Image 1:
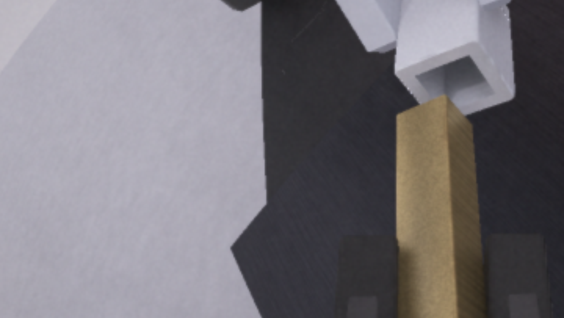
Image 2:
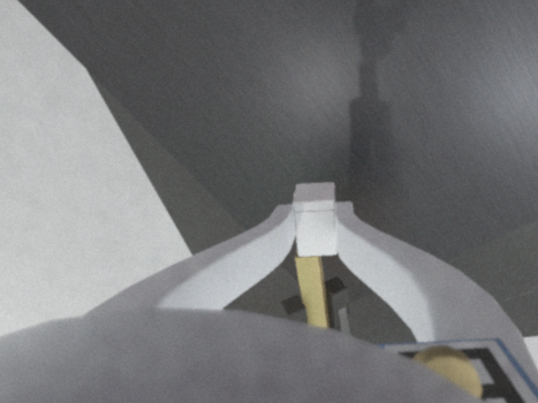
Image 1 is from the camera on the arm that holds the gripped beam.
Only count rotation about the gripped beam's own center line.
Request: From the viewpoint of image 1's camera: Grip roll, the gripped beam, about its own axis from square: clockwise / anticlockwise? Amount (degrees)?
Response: Anticlockwise, 30°

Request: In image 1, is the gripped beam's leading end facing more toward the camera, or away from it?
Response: Away

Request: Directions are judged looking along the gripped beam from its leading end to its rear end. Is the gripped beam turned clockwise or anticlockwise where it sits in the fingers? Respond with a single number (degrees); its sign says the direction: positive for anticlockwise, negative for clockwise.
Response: -30
